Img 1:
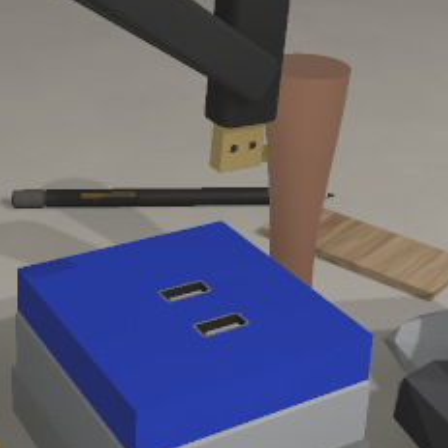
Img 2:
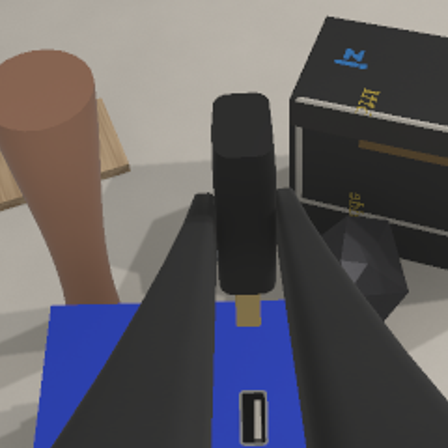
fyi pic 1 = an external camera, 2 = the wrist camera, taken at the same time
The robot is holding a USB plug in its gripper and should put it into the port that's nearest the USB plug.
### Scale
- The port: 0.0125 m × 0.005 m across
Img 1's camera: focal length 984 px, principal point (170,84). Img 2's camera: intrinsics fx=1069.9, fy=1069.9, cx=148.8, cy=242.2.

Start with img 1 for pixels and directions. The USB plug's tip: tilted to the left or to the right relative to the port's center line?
left

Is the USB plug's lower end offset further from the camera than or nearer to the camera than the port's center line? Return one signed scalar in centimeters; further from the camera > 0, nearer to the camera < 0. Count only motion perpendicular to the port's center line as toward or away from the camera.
0.06

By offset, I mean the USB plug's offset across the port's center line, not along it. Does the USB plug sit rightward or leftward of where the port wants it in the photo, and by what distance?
Rightward, 1.1 mm

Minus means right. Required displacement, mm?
1.1 mm

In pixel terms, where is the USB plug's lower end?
(235,165)

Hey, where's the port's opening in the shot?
(221,324)

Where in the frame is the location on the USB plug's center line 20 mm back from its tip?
(243,85)

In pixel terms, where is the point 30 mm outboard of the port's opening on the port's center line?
(227,215)

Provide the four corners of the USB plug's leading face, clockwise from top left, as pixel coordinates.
(208,166), (250,158), (261,165), (219,173)

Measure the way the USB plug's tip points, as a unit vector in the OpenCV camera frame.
[-0.08, 0.95, 0.32]

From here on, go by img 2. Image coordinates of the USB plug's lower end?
(247,301)

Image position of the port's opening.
(253,417)

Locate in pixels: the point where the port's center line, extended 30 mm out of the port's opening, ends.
(248,343)

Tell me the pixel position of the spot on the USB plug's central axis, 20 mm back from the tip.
(245,232)

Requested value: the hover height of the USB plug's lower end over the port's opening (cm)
4.28

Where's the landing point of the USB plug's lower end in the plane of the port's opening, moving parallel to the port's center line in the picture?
(254,412)

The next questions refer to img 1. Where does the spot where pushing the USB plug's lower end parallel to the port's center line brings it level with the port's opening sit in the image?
(225,323)

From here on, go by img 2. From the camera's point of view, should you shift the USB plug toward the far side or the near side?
The near side
